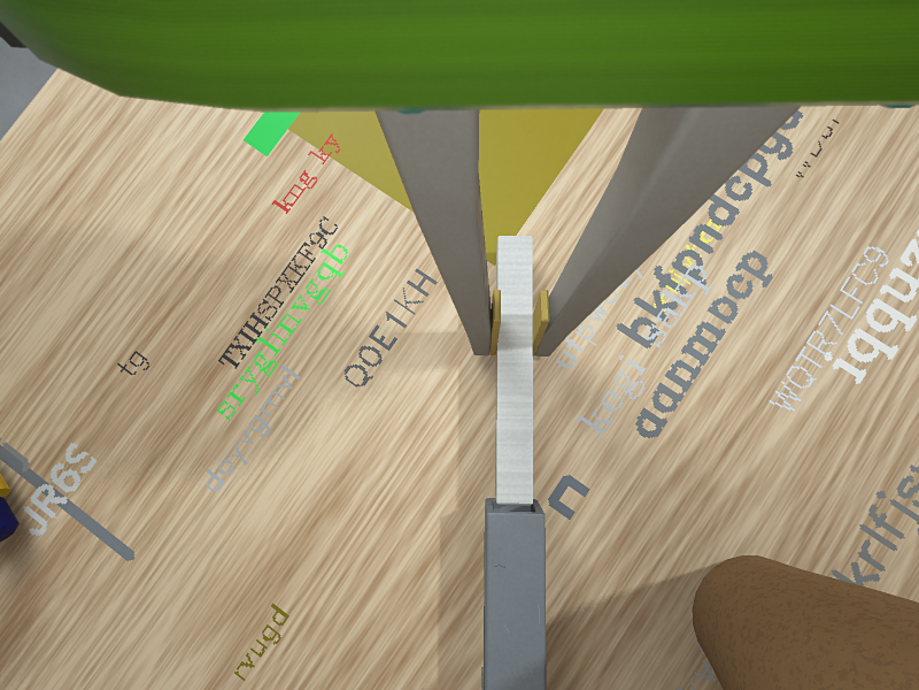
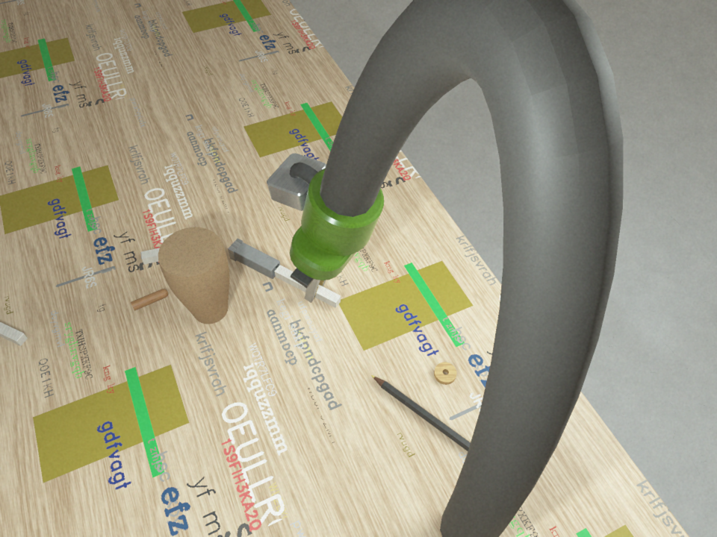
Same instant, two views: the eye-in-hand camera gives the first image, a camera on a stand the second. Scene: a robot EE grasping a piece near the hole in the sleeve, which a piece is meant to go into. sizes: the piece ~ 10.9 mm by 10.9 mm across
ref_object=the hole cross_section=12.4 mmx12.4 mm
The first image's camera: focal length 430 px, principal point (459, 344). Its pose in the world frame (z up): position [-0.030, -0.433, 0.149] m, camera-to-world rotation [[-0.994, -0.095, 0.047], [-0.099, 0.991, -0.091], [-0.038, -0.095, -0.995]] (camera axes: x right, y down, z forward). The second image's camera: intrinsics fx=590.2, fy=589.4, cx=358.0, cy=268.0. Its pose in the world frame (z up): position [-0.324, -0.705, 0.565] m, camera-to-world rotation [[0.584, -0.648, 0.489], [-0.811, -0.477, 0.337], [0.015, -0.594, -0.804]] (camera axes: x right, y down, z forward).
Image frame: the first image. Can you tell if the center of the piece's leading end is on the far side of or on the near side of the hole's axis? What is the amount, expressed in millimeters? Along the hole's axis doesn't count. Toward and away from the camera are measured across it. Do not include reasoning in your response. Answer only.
0.0 mm
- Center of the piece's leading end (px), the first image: (513, 500)
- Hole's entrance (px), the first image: (513, 505)
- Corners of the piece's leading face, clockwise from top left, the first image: (497, 496), (526, 497), (530, 505), (498, 504)
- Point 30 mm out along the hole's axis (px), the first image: (513, 408)
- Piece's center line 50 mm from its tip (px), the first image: (513, 342)
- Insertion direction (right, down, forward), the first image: [-0.01, 1.00, -0.09]
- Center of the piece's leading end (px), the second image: (277, 270)
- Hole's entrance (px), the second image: (276, 270)
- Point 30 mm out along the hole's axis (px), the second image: (297, 281)
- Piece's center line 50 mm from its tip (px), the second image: (313, 289)
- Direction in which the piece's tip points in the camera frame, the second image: [-0.86, -0.42, 0.30]
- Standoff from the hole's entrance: 1.5 mm
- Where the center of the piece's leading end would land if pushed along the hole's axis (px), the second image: (276, 270)
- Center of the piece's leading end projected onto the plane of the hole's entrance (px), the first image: (513, 505)
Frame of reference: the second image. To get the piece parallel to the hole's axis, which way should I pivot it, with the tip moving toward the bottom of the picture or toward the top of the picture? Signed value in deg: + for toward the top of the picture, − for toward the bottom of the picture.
0
